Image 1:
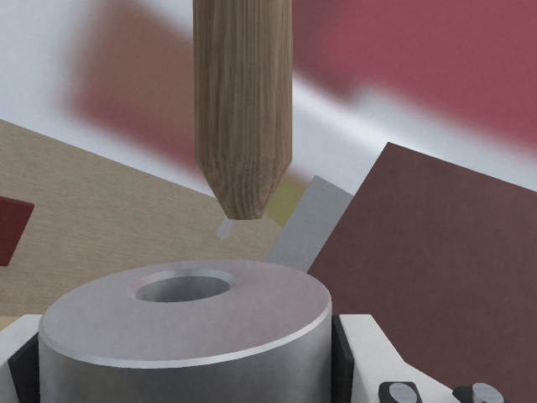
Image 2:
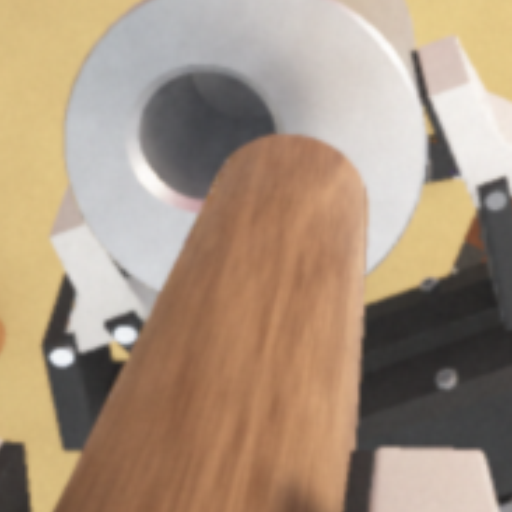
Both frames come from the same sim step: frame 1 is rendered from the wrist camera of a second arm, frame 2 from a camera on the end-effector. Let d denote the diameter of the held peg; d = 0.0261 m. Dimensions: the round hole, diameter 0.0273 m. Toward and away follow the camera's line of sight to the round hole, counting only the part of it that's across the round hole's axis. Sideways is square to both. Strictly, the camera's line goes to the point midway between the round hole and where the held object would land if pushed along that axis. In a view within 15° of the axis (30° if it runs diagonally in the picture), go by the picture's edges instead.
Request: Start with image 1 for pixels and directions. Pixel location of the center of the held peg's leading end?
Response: (244, 218)
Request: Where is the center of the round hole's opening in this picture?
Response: (184, 282)
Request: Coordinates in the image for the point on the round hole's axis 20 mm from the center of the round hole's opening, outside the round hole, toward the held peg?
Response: (183, 215)
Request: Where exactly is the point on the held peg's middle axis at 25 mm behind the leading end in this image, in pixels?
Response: (244, 125)
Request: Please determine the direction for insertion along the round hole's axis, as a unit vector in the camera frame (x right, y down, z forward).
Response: [0.00, 1.00, 0.04]
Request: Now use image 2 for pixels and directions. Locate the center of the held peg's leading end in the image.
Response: (298, 175)
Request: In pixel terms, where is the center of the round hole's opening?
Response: (206, 140)
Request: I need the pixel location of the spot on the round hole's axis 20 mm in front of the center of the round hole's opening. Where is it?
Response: (186, 177)
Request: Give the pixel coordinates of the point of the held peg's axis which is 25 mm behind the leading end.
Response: (283, 232)
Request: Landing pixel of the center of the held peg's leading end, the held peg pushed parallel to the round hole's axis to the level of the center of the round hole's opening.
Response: (307, 139)
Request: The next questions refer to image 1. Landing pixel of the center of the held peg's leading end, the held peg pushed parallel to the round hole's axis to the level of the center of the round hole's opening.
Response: (244, 290)
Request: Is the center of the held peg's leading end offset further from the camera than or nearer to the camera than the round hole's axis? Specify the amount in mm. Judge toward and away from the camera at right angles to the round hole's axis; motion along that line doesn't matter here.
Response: 10.2 mm nearer
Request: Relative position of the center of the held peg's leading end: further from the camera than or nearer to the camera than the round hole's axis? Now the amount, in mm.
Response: 10.2 mm nearer
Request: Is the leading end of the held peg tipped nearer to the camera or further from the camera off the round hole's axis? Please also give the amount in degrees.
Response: 0.5 degrees nearer
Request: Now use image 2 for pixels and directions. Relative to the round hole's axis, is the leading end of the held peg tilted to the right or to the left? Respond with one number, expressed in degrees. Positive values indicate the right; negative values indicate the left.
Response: 0.5
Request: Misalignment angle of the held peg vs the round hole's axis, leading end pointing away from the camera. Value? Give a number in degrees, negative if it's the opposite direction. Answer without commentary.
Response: 0.2
